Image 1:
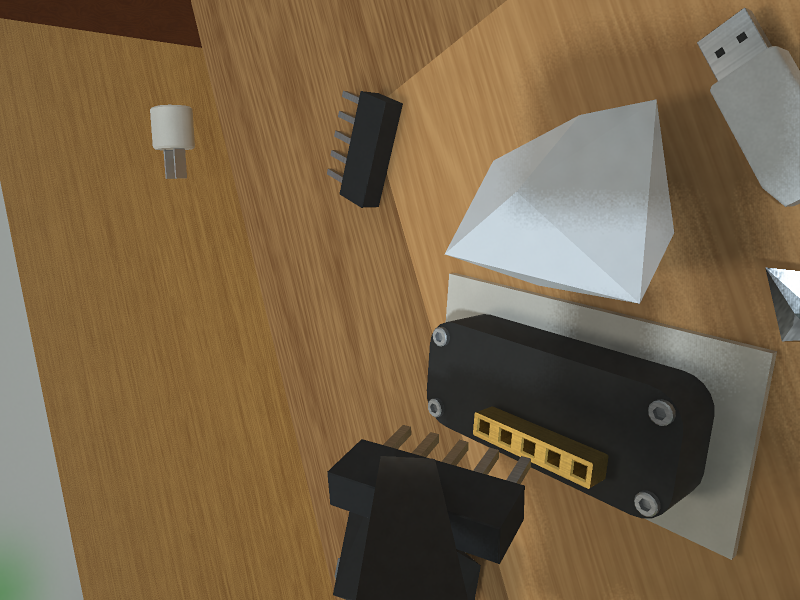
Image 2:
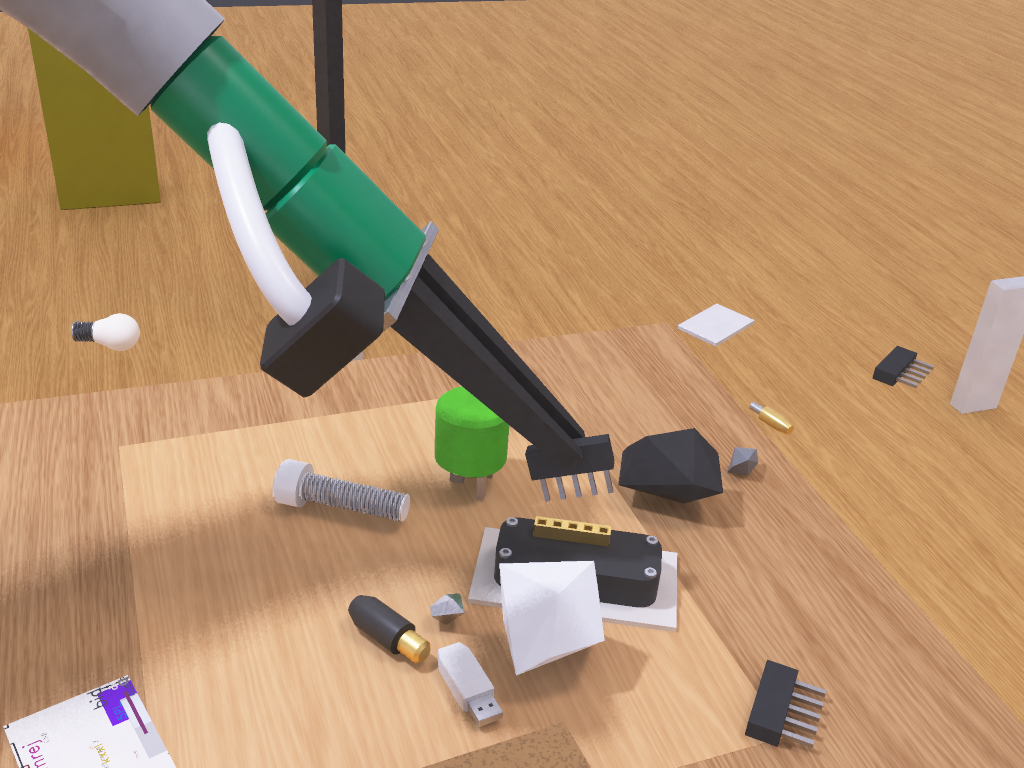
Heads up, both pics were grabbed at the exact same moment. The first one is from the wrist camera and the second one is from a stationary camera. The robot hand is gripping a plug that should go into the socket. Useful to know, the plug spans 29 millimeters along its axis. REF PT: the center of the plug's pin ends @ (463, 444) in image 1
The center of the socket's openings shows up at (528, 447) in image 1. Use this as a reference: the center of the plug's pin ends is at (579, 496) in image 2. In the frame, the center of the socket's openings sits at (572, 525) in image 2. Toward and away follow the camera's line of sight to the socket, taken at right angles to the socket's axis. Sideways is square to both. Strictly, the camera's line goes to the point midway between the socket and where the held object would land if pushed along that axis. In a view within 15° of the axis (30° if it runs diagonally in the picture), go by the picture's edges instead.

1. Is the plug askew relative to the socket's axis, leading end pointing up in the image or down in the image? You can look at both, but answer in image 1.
up
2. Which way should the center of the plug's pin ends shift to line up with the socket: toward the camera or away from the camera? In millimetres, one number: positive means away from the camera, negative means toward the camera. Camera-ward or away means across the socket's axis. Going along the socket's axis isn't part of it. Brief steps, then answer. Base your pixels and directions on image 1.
Image 1: leading end at (463, 444), socket at (528, 447)
Image 2: leading end at (579, 496), socket at (572, 525)
Let g be the gap along the axis, d the offset away from image 1's camera, and s the offset downward in image 1
s ≈ -7.2 mm
In image 1 it looks 13.9 mm out along the axis: 0.66 g + 0.75 d + 0.02 s = 13.9
In image 2 it looks 1.5 mm across the axis (right is positive): 0.78 d - 0.62 s = 1.5
Solving: g = 25.6 mm, d = -3.8 mm
Answer: 3.8
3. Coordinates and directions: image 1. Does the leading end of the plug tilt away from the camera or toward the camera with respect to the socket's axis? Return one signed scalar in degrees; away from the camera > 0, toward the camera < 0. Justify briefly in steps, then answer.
Leading end at (463, 444)
10 mm back along its center line: (446, 466)
If it were straight, that would be at (435, 456)
The difference has a component of 4.0 px toward the camera
At about 2.81 px/mm, that's 4.0 / 2.81 = 1.4 mm
Its rear end leans asin(1.4 / 10) = 8° that way, so its leading end points away from the camera
Answer: 8
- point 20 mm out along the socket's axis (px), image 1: (481, 469)
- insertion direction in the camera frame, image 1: [0.73, -0.12, 0.67]
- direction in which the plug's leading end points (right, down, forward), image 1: [0.49, -0.32, 0.81]
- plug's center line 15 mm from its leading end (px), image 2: (572, 469)
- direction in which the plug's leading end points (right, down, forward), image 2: [0.23, 0.91, 0.36]
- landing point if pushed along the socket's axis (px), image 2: (574, 536)
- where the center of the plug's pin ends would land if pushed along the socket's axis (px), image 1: (526, 419)
